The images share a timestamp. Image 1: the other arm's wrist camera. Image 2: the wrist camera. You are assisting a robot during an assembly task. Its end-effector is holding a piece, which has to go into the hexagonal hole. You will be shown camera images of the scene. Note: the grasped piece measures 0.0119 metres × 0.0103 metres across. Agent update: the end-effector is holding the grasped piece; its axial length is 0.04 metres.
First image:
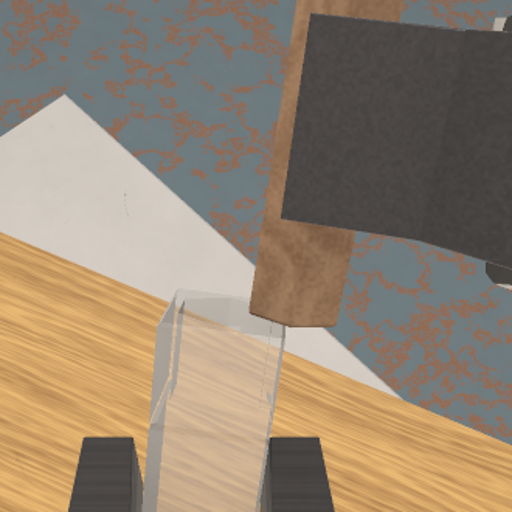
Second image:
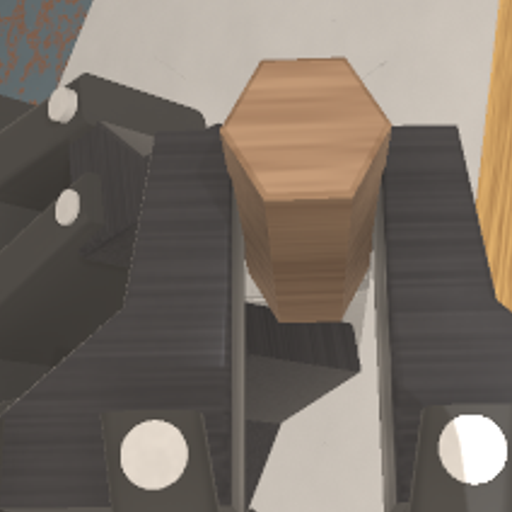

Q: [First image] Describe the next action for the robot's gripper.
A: Shift the piece 7.8 mm left and 1.5 mm to the near side. Then slide it straight in.
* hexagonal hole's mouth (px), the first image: (226, 311)
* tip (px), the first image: (292, 314)
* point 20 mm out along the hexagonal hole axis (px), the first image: (248, 130)
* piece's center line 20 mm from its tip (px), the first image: (324, 135)
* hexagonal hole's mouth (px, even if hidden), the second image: (289, 198)
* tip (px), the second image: (308, 271)
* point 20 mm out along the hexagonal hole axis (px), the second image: (284, 122)
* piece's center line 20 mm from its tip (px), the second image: (307, 211)
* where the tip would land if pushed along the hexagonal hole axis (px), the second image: (308, 271)
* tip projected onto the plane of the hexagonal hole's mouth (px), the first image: (292, 316)

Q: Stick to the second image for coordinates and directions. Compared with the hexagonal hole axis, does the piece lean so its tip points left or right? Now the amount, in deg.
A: 0.0°
